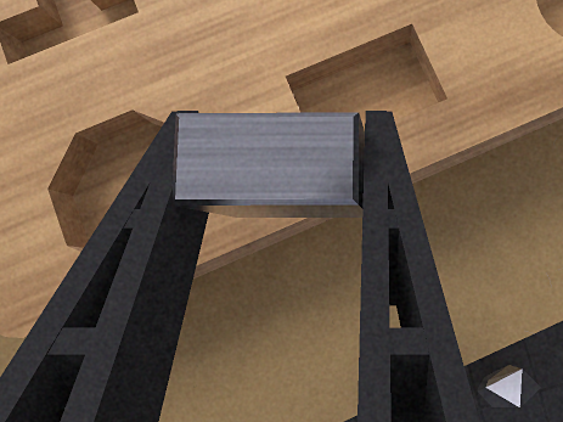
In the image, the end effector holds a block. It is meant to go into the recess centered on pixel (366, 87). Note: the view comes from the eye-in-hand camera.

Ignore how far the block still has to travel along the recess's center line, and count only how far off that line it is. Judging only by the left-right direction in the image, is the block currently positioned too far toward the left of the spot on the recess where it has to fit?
Yes
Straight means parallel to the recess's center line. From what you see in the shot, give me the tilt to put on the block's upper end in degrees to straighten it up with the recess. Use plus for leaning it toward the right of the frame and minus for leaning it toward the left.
2°
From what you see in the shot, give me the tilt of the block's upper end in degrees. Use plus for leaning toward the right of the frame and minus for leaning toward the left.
-2°
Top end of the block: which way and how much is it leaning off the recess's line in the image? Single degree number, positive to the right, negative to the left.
-2°
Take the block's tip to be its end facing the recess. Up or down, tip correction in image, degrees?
Down 3°
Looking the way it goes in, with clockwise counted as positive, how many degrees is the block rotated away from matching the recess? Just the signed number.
+24
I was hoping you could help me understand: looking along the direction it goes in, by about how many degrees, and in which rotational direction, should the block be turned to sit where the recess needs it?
24° counterclockwise
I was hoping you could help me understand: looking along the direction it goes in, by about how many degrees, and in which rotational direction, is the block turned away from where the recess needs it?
24° clockwise
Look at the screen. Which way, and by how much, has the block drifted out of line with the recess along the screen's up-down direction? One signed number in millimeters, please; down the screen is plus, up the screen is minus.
+27 mm
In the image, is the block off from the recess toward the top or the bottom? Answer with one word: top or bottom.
bottom
